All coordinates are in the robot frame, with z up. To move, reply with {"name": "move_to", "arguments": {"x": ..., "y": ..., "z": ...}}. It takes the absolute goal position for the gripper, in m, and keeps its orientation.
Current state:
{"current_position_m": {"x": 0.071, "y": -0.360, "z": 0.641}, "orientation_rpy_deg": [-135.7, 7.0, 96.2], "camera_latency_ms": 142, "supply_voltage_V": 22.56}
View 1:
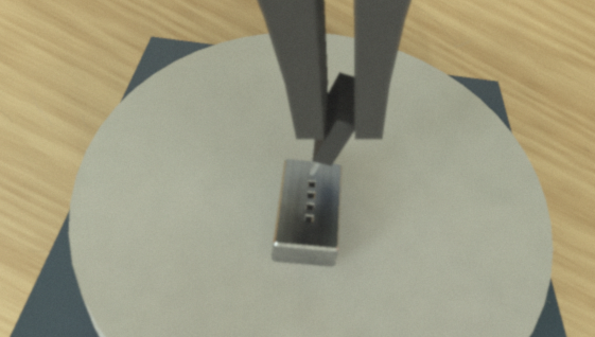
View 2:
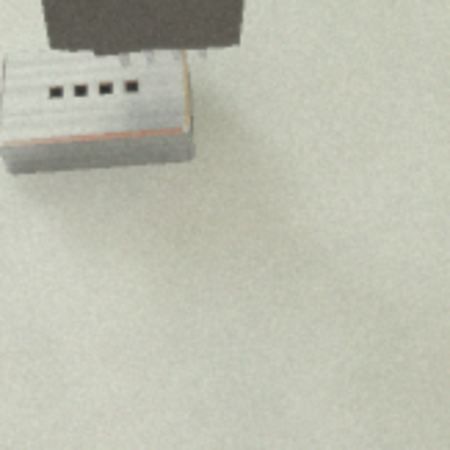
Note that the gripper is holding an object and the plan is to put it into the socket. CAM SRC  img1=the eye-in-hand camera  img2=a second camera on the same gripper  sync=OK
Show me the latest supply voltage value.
22.56 V
